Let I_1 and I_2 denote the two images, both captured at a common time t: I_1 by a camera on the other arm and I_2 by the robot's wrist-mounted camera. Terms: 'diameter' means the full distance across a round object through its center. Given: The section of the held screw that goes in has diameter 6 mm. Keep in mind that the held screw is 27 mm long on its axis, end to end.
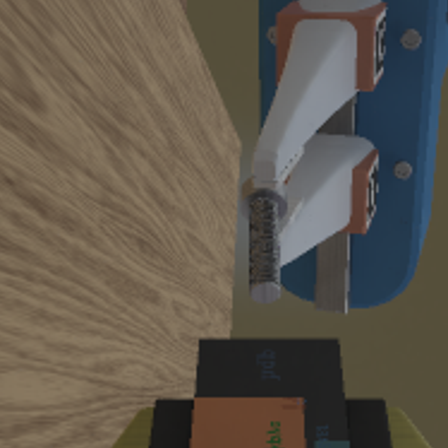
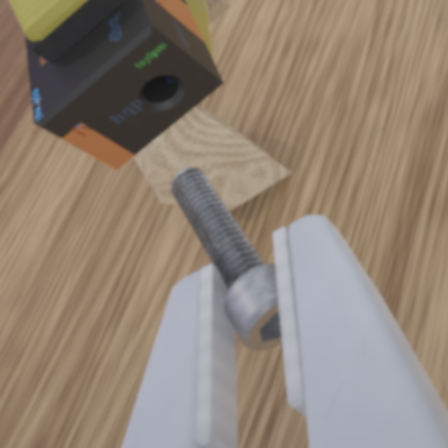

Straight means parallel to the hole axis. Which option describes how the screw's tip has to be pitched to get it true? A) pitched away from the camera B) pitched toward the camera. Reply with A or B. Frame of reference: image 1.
B
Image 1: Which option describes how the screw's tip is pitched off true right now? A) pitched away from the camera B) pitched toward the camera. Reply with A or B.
A
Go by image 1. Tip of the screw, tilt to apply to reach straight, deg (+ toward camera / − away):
11°
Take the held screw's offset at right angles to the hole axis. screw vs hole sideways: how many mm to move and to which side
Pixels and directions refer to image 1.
1.4 mm, left
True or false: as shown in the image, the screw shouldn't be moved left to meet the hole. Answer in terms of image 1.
False
